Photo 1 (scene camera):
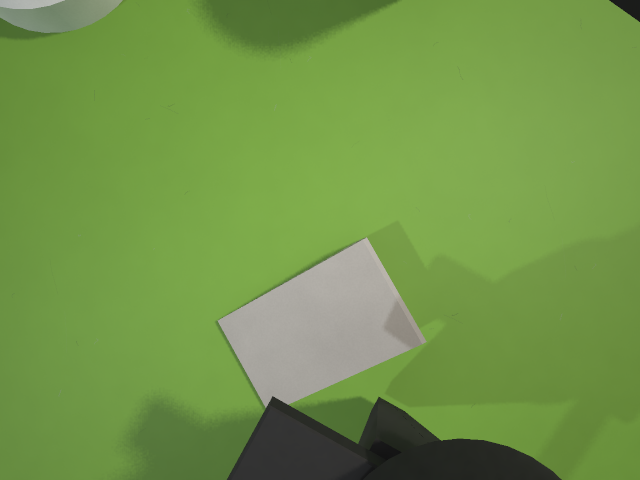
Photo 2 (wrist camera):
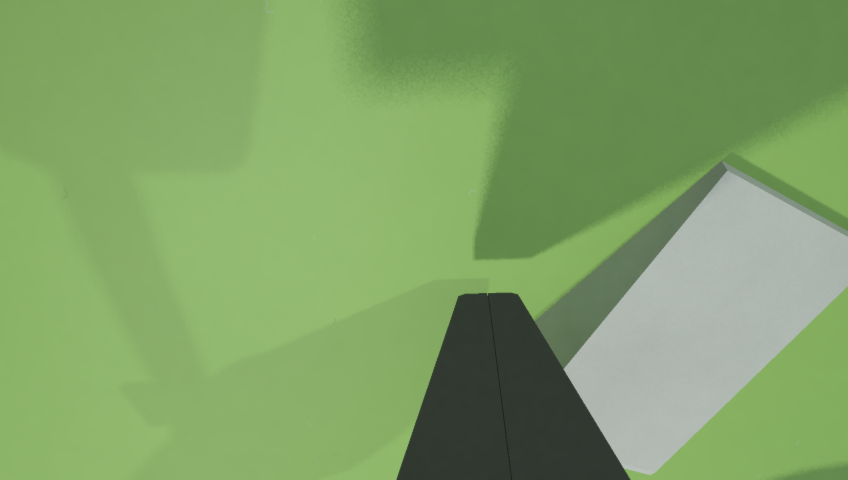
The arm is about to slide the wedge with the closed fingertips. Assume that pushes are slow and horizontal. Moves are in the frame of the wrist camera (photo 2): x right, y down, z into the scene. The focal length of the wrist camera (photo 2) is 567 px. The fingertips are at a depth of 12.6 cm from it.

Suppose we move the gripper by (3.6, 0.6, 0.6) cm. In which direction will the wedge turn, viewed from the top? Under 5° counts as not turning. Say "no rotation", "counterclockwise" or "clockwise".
clockwise
